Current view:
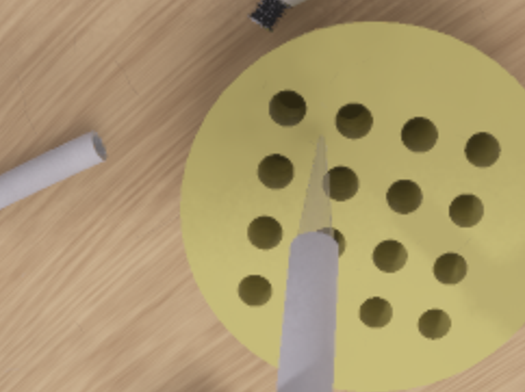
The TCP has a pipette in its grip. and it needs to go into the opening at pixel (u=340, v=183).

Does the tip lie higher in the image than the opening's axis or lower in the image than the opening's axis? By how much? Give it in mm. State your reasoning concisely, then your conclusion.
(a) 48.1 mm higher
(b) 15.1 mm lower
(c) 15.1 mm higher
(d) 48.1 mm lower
Tip at (322, 137), opening at (340, 183)
Gap along the axis ≈ 2.6 mm
Pushed straight in, it lands at (322, 136)
Its miss has a component of 47.1 px toward the top of the picture
Scale that way ≈ 3.11 px/mm
Offset = 47.1 / 3.11 = 15.1 mm
So: c

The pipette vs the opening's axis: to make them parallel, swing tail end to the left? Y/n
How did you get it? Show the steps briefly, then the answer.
Tip at (322, 137)
50 mm back along its center line: (314, 254)
If it were straight, that would be at (321, 171)
The difference has a component of 7.1 px to the left
At about 4.06 px/mm, that's 7.1 / 4.06 = 1.7 mm
Its tail end leans asin(1.7 / 50) = 2° that way, so its tip points to the right
So: No

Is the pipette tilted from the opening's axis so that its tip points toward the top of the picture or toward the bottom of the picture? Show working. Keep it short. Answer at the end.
Tip at (322, 137)
50 mm back along its center line: (314, 254)
If it were straight, that would be at (321, 171)
The difference has a component of 89.2 px toward the bottom of the picture
At about 3.86 px/mm, that's 89.2 / 3.86 = 23.1 mm
Its tail end leans asin(23.1 / 50) = 28° that way, so its tip points toward the top of the picture
So: Up

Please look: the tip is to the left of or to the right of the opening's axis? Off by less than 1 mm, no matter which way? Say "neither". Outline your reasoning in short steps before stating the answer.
Tip at (322, 137), opening at (340, 183)
Gap along the axis ≈ 2.6 mm
Pushed straight in, it lands at (322, 136)
Its miss has a component of 19.0 px to the left
Scale that way ≈ 3.23 px/mm
Offset = 19.0 / 3.23 = 5.9 mm
So: Left

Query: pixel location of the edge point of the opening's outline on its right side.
(359, 184)

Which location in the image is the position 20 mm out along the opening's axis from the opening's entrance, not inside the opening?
(342, 199)
